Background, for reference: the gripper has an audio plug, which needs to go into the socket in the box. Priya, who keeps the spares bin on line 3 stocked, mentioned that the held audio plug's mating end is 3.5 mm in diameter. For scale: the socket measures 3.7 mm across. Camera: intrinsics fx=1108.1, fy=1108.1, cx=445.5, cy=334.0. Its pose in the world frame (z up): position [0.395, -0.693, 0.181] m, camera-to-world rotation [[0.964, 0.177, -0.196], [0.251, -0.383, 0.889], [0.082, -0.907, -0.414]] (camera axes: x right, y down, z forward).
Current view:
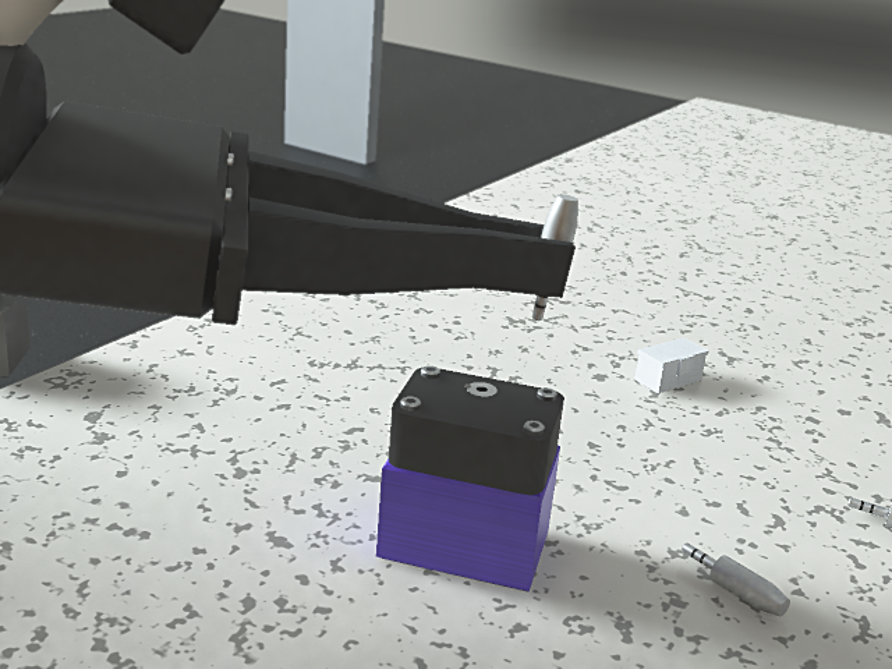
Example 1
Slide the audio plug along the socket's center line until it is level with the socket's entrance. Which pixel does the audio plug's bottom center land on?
(526, 400)

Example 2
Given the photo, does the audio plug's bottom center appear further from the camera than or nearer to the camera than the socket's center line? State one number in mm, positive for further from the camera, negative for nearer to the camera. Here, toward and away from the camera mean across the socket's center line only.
-4

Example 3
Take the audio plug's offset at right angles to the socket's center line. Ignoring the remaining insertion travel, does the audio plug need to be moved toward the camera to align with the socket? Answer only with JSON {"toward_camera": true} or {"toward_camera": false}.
{"toward_camera": false}

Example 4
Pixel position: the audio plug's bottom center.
(536, 319)

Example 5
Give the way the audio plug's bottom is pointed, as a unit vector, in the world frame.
[-0.11, -0.07, -0.99]

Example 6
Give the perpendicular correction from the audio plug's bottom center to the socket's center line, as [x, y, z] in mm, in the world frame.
[-14.7, 2.0, 0.0]

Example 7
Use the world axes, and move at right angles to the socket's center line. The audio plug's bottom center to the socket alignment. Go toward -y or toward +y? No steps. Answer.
+y

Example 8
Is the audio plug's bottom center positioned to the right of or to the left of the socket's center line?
Right

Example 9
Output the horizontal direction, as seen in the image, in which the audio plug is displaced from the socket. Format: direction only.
right

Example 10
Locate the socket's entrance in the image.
(482, 389)

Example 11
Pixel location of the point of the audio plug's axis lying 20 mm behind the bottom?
(552, 257)

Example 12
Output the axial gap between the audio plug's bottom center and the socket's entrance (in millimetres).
28

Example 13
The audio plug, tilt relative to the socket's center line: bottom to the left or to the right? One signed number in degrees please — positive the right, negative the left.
-7

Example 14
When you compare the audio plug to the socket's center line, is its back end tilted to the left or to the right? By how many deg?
7 deg right

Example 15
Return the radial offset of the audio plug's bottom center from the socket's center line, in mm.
15
